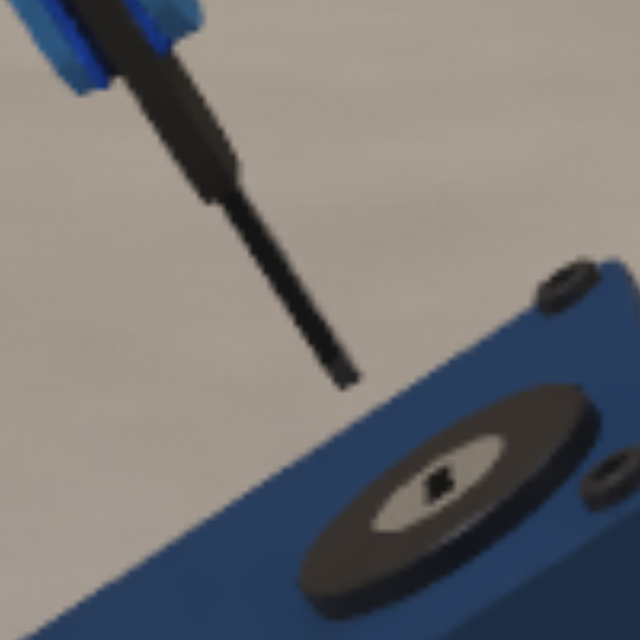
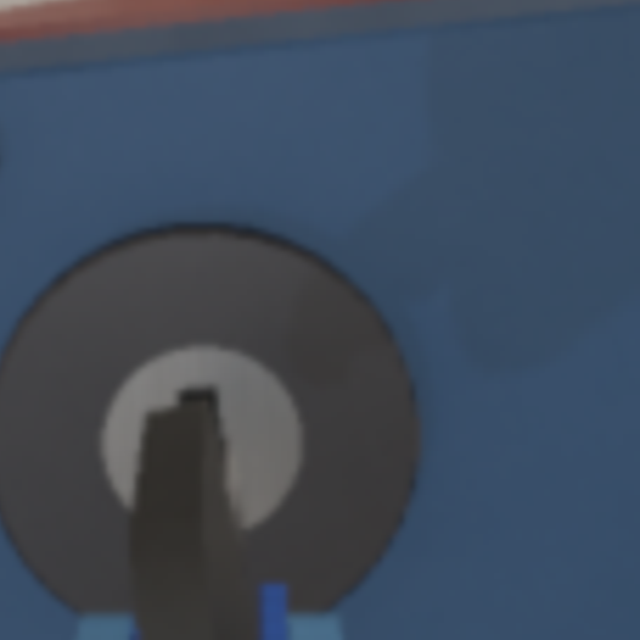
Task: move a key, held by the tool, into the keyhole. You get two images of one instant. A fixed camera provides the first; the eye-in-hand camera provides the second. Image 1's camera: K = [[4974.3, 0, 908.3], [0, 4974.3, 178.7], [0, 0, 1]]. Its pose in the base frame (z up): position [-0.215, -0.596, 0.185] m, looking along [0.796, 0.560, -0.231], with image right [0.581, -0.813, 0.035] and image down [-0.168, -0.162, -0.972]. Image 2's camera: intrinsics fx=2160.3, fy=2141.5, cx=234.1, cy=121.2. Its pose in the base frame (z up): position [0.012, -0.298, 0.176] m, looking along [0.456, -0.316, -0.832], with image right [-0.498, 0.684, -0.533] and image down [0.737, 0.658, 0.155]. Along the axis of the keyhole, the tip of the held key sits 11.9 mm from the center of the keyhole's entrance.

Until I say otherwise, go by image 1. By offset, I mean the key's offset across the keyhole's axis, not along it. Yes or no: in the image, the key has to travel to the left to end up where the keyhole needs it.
No

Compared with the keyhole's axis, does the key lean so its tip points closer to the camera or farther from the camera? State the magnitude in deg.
Closer, 3 degrees

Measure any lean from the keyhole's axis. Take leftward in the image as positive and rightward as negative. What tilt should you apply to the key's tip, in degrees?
-3°

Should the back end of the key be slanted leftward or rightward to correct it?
It should be slanted leftward.

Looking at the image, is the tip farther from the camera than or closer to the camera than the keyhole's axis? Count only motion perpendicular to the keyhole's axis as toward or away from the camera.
Closer

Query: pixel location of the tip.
[351, 383]

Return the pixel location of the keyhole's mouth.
[439, 484]

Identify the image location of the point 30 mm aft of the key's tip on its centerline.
[161, 83]

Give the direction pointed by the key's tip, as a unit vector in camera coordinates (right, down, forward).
[0.50, 0.84, 0.21]

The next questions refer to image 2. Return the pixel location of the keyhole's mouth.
[202, 443]

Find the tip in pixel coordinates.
[221, 478]

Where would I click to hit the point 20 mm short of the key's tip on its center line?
[219, 608]

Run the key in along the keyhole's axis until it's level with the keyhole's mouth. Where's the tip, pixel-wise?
[216, 429]

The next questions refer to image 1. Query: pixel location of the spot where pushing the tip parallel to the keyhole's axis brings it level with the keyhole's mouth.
[429, 494]
